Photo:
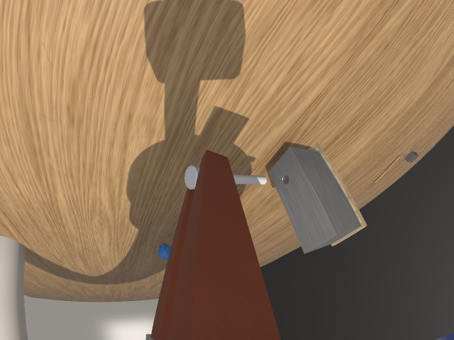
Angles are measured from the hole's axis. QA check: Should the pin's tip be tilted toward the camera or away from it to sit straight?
The tip should be tilted 12.0° toward the camera.

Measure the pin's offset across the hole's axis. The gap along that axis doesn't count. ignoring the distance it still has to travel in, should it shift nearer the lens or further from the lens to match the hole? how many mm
further from the lens, 2 mm
